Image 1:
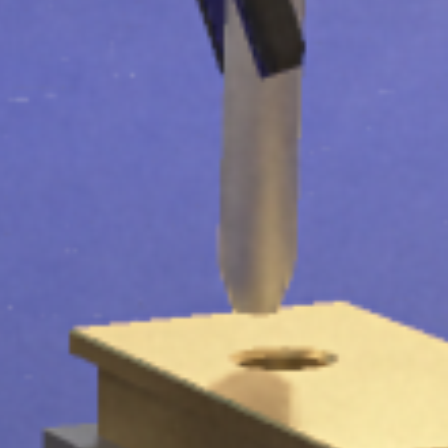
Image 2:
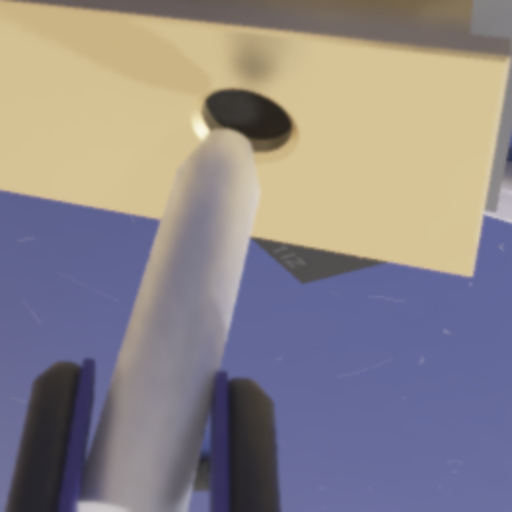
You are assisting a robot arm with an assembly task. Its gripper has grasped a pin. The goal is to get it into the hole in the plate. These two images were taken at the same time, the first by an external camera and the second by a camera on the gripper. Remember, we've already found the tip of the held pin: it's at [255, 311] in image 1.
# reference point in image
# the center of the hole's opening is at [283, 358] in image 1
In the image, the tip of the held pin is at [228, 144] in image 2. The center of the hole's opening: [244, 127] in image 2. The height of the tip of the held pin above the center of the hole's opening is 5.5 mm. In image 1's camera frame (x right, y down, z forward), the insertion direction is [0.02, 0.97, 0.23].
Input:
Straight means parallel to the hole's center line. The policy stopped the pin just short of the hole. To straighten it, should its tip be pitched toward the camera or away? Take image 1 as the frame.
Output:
Its tip should be pitched away from the camera.
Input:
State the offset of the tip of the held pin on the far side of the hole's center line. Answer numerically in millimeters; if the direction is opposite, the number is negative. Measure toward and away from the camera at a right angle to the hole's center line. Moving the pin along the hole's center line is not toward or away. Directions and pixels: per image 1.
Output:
-1.6
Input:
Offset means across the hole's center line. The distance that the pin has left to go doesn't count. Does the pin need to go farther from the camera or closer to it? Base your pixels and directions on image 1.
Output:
Farther from the camera, by 1.6 mm.
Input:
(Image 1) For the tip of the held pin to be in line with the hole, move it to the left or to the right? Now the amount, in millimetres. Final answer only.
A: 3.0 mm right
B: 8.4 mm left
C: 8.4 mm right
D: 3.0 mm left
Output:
A
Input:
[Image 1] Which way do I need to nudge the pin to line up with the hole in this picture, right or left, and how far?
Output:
Right, 3.0 mm
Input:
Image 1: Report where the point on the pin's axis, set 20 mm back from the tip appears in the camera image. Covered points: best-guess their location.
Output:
[261, 126]
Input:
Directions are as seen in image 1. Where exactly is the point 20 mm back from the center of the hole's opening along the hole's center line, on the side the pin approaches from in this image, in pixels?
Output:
[283, 176]
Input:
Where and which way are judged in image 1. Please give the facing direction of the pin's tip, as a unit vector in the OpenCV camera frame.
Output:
[-0.02, 0.98, 0.19]
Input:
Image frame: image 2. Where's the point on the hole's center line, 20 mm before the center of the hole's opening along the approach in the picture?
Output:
[194, 284]
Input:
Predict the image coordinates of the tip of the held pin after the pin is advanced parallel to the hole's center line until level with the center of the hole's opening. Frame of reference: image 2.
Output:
[240, 105]
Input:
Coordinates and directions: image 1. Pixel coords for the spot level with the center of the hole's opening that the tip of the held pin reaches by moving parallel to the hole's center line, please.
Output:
[255, 361]
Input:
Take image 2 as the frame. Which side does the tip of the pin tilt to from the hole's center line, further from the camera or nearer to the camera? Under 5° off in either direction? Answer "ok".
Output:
ok
